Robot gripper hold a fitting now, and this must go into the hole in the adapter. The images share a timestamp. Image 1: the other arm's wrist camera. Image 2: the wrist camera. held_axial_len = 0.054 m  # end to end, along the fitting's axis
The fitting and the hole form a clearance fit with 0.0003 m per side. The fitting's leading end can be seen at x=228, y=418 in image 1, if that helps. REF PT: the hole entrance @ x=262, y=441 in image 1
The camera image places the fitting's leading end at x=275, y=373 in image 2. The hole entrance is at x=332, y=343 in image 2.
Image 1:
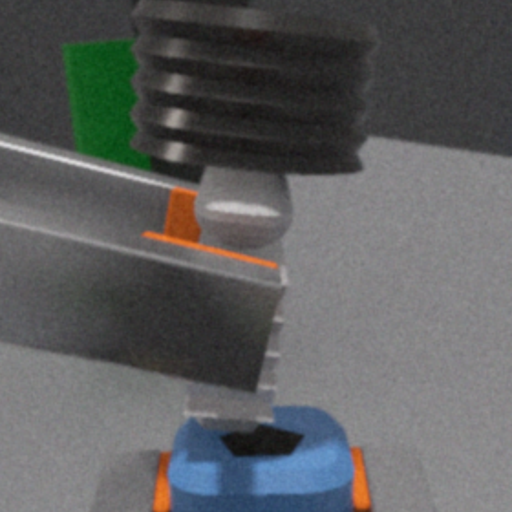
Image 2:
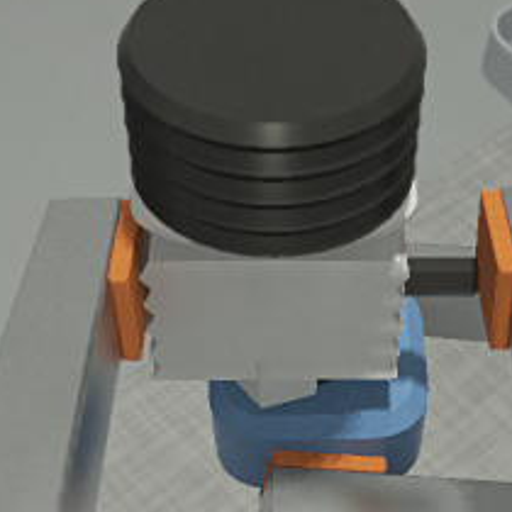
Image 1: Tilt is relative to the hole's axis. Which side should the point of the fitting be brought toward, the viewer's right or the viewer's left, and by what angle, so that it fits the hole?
The viewer's right, 6.4°

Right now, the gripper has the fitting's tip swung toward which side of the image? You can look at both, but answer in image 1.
Left

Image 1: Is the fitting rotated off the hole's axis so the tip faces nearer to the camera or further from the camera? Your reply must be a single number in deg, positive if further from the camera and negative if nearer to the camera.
1.4

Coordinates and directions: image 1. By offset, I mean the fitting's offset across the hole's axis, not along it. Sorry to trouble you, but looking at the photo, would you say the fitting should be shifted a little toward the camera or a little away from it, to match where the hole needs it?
toward

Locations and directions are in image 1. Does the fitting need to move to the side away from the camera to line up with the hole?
No
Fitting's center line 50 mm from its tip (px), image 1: x=256, y=47
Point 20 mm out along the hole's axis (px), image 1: x=258, y=304
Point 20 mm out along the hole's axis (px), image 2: x=334, y=252
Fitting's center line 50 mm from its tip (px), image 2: x=273, y=64
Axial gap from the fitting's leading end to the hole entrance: 0.8 mm
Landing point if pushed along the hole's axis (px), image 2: x=276, y=376
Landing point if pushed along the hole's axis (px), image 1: x=228, y=422

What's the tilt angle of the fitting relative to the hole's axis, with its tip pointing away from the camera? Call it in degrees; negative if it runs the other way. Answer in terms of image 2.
-6.4

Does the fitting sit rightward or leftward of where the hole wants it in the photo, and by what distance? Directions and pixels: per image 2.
Leftward, 7.7 mm
